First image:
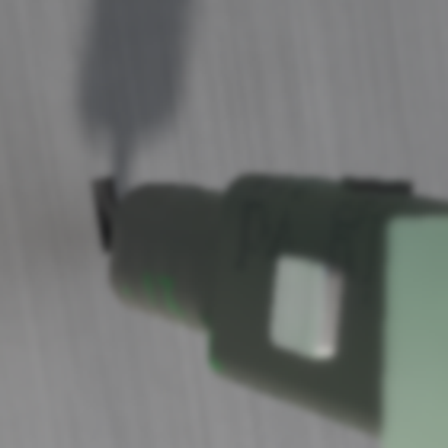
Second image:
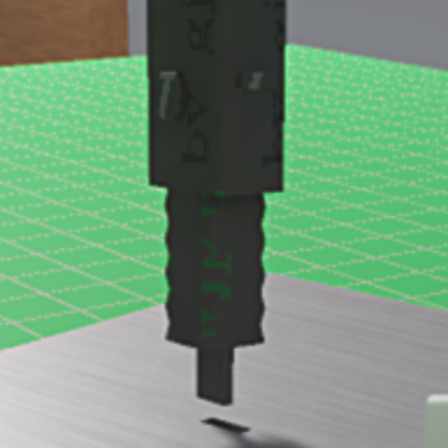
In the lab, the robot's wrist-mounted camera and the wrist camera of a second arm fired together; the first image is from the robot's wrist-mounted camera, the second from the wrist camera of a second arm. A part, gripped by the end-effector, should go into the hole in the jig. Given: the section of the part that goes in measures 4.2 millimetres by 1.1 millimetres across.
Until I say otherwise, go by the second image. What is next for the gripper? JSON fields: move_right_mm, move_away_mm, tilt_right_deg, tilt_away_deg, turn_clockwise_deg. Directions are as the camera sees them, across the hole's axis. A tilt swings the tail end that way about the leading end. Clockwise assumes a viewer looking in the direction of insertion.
{"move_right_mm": 1.0, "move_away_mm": -0.9, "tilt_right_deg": 0, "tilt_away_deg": -6, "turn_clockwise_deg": -14}
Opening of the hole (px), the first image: (108, 214)
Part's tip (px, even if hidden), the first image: (126, 236)
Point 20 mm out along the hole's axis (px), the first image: (290, 227)
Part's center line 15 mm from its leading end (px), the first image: (244, 269)
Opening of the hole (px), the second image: (225, 425)
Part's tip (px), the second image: (214, 401)
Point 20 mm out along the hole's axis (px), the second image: (224, 197)
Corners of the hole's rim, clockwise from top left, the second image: (199, 421), (212, 416), (253, 429), (240, 434)
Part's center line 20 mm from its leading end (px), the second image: (215, 168)
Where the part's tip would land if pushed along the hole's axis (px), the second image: (214, 421)
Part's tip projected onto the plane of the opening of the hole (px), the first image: (111, 235)

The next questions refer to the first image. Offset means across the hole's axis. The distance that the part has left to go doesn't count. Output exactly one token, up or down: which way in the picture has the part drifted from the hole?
down

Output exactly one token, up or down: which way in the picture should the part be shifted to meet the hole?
up

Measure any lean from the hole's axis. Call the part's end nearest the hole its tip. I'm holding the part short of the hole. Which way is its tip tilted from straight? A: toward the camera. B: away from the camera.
B

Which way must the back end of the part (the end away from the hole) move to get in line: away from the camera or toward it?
Away from the camera
